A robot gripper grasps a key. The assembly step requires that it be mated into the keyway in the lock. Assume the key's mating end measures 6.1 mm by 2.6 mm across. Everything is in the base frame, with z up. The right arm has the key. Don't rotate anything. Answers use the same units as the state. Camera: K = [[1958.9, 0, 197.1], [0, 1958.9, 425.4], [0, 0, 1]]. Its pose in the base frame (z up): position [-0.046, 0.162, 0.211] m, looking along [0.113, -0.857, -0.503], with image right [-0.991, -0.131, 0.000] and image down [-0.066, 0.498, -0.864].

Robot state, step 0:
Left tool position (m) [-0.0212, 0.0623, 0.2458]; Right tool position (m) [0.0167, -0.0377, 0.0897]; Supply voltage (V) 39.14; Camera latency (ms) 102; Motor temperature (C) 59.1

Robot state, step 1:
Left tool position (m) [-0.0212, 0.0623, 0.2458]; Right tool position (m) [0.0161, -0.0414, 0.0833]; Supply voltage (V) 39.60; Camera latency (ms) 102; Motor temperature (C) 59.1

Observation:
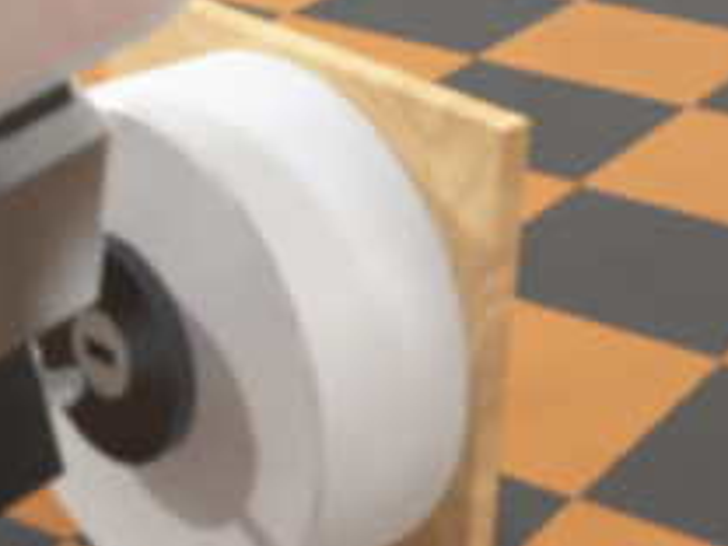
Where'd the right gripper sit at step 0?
[0.0167, -0.0377, 0.0897]
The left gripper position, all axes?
[-0.0212, 0.0623, 0.2458]
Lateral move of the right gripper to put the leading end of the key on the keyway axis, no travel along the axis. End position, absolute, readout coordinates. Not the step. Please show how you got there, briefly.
Now at [0.0161, -0.0414, 0.0833]
Move by [0.0000, 0.0000, 0.0027]
x: 0.0161 + 0.0000 = 0.0161
y: -0.0414 + 0.0000 = -0.0414
z: 0.0833 + 0.0027 = 0.0860
Answer: [0.0161, -0.0414, 0.0860]
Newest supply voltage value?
39.60 V
